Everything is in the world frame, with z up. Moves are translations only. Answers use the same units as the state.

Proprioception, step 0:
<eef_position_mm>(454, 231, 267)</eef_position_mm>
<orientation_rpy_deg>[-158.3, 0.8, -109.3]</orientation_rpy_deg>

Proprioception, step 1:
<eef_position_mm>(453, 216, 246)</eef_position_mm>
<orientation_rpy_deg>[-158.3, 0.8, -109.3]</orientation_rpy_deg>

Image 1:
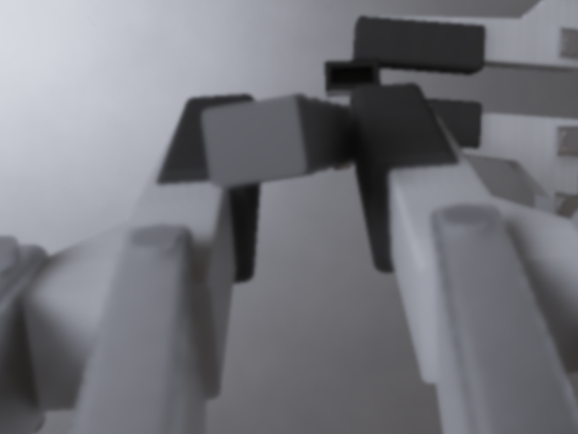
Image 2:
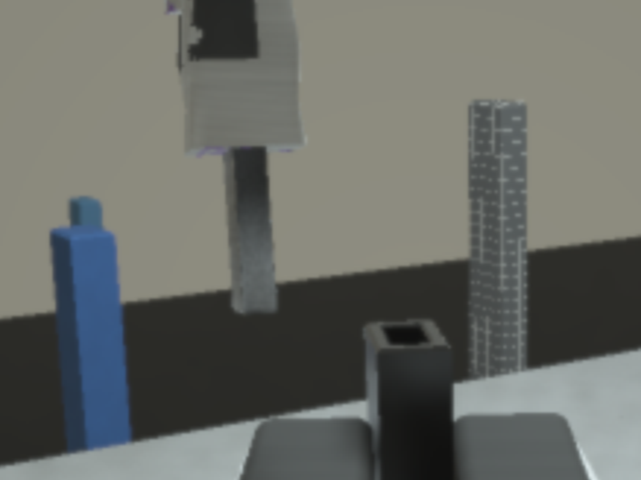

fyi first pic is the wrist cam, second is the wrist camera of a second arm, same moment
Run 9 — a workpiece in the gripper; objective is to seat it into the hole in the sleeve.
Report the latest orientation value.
[-158.3, 0.8, -109.3]
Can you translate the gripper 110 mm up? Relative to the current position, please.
(0, 0, 110)
